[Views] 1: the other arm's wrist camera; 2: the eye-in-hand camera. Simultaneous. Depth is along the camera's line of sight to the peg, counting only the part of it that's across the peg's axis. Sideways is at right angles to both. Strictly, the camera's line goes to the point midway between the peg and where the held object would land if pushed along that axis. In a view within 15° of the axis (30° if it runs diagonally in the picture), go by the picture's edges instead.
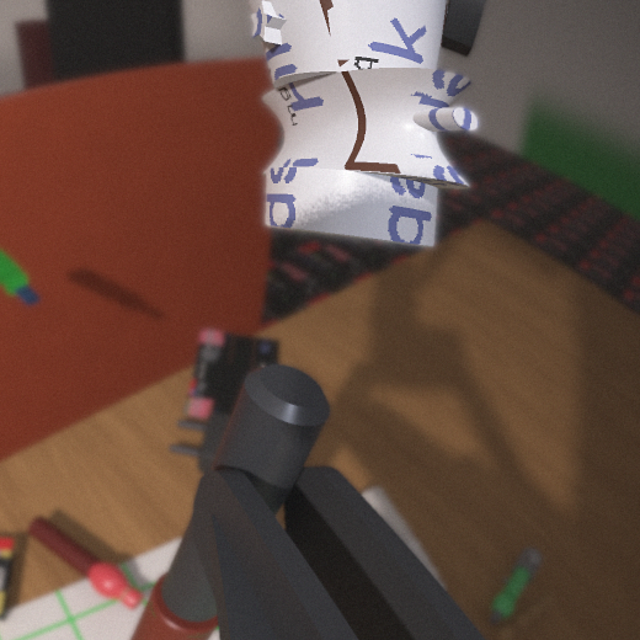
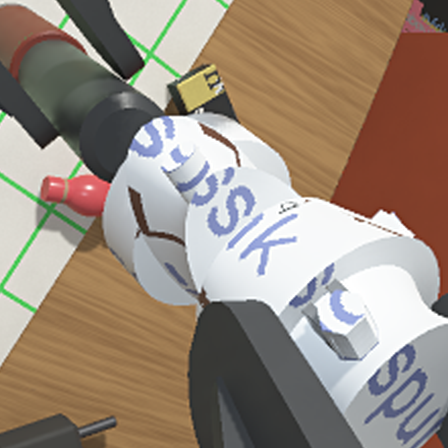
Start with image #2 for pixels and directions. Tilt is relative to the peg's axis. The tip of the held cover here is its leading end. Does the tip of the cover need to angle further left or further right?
Further right
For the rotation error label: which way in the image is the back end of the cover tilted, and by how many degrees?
Right, 15.4°
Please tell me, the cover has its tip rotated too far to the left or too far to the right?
Too far to the left.
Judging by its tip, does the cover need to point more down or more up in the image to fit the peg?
down
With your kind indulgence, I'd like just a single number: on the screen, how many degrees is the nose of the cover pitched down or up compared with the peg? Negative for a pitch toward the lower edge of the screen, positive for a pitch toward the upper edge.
+12.8°
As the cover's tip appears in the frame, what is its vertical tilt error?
Tip tilted up
